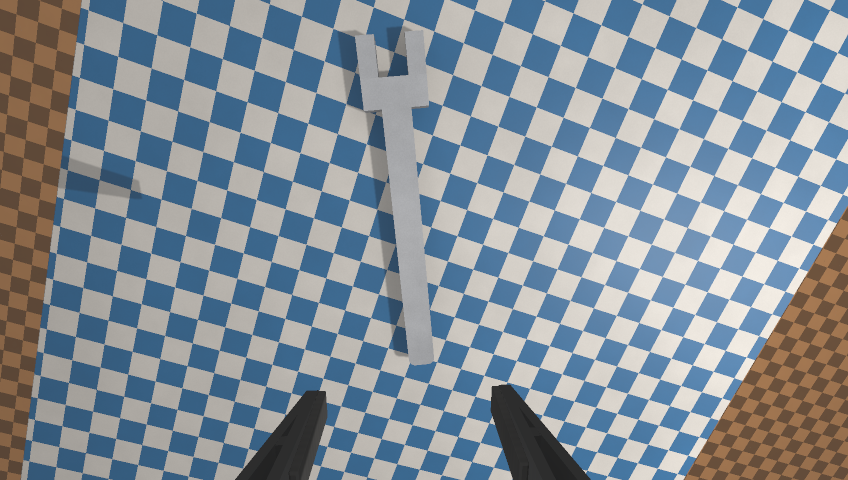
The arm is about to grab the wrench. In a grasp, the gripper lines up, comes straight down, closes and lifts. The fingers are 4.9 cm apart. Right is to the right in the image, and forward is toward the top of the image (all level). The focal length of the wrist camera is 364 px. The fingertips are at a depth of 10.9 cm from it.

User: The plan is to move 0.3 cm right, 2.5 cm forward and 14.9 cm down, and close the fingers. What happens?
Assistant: It's held firmly, and lifts cleanly.

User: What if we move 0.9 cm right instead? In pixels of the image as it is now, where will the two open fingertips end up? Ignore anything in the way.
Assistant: (358, 401) and (521, 396)

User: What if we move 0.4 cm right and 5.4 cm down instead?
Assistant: (362, 320) and (472, 318)

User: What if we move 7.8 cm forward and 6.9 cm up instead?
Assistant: (12, 59) and (767, 66)

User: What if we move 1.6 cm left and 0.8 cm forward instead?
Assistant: (270, 379) and (439, 374)

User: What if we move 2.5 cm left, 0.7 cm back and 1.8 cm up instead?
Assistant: (211, 476) and (408, 468)
